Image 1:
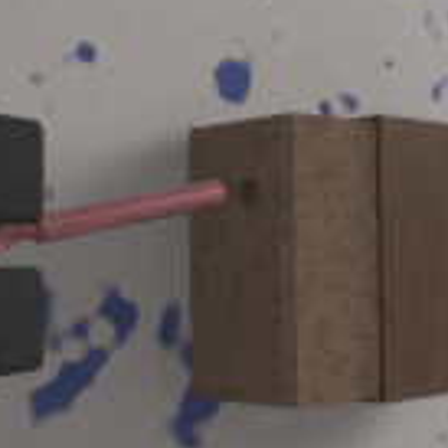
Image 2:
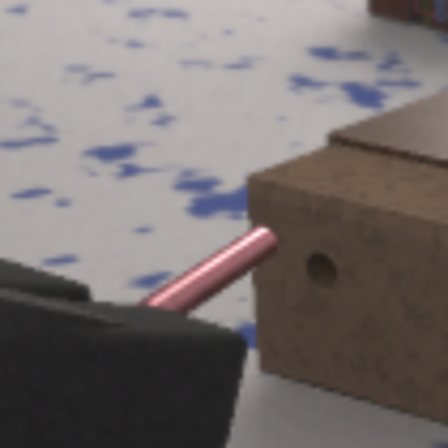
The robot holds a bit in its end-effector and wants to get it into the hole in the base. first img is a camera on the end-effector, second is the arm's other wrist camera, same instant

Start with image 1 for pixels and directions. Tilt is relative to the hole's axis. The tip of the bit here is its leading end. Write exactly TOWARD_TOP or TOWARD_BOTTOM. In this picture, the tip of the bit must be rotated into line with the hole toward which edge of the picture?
TOWARD_BOTTOM

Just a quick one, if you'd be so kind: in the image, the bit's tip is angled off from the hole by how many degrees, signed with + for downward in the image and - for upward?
-12°

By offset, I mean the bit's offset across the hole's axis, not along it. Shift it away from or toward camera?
Away

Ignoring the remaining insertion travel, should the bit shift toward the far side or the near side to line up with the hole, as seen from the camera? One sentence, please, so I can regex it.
It should shift toward the far side.
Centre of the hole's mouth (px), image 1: [248, 193]
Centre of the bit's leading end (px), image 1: [218, 192]
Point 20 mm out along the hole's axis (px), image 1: [100, 186]
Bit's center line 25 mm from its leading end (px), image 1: [9, 235]
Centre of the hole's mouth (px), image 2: [321, 270]
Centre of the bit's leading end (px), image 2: [263, 241]
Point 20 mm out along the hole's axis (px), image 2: [173, 342]
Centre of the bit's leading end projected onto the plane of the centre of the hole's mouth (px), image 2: [323, 215]
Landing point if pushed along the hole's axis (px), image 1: [277, 195]

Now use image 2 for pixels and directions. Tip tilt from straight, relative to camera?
10° away from the camera.

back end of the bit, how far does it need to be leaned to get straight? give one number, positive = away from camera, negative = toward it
+10°
